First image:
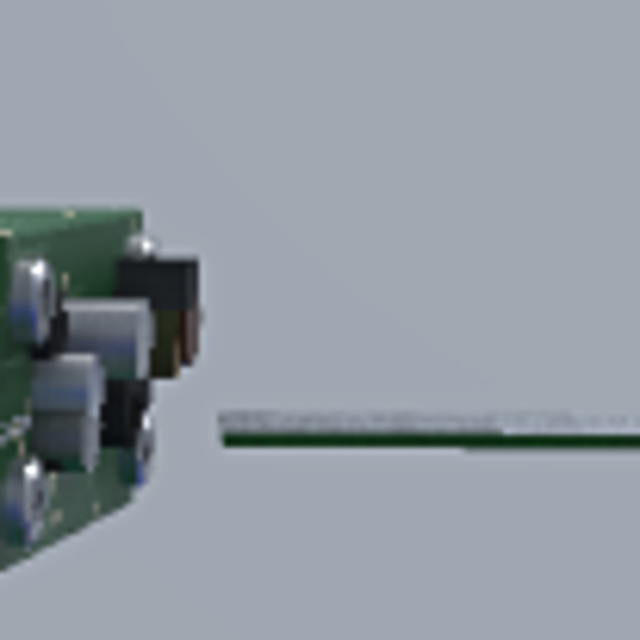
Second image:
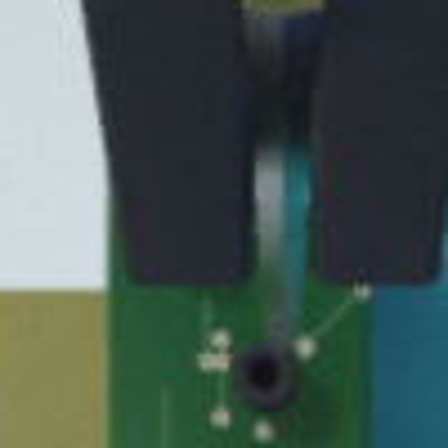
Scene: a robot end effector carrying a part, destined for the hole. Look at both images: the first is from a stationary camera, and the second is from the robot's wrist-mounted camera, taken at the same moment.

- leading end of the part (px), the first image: x=222, y=428
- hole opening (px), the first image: x=137, y=409
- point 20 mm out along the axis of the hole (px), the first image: x=368, y=411
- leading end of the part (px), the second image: x=281, y=336
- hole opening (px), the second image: x=263, y=373
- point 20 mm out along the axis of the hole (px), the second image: x=260, y=340
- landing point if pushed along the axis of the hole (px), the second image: x=281, y=348
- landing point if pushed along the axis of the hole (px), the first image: x=142, y=427
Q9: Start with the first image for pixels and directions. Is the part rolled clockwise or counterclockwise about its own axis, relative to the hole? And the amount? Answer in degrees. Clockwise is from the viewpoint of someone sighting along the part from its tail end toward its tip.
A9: Unclear from this view: probably between 16° clockwise and 16° counterclockwise. A closer look or another angle would help.
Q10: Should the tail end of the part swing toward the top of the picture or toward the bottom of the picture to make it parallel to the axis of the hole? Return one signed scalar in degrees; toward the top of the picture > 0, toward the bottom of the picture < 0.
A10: 0
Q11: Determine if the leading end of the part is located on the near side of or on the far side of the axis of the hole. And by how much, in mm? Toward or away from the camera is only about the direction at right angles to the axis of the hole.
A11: far side, 2.6 mm
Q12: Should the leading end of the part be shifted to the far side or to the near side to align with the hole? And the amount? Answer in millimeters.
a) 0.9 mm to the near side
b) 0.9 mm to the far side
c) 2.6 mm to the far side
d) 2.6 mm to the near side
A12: d
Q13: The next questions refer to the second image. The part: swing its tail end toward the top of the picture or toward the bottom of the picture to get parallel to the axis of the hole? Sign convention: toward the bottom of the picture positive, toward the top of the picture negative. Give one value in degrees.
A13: 0
